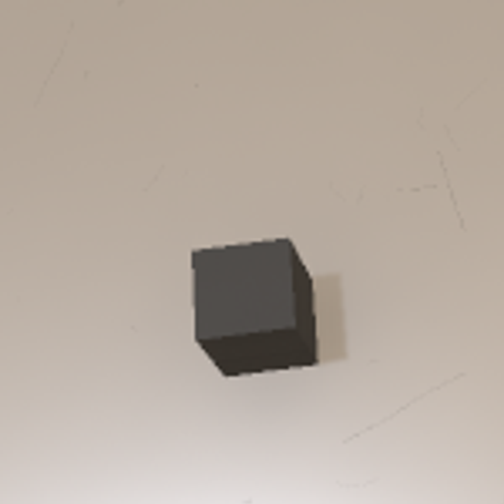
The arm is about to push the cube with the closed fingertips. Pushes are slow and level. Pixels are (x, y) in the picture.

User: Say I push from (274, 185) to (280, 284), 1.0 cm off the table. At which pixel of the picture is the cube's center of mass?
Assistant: (256, 308)

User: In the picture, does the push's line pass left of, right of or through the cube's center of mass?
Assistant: Right of it

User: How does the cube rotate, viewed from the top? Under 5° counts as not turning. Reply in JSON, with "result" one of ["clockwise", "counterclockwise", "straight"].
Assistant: {"result": "clockwise"}
